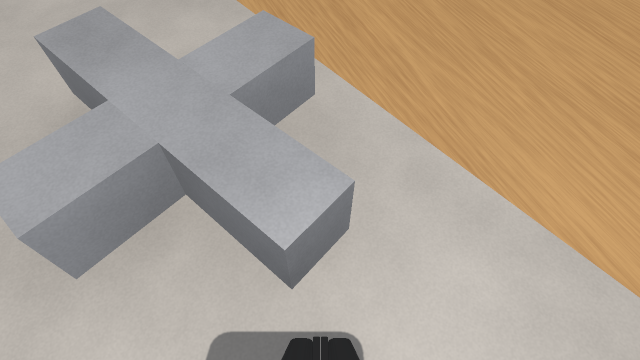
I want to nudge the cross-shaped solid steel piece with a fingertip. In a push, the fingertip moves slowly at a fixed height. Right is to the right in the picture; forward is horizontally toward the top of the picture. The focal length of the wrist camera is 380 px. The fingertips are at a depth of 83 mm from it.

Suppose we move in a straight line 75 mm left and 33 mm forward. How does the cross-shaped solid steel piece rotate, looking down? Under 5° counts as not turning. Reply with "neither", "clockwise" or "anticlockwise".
clockwise

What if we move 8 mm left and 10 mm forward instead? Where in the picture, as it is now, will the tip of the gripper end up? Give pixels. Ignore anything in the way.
(287, 306)
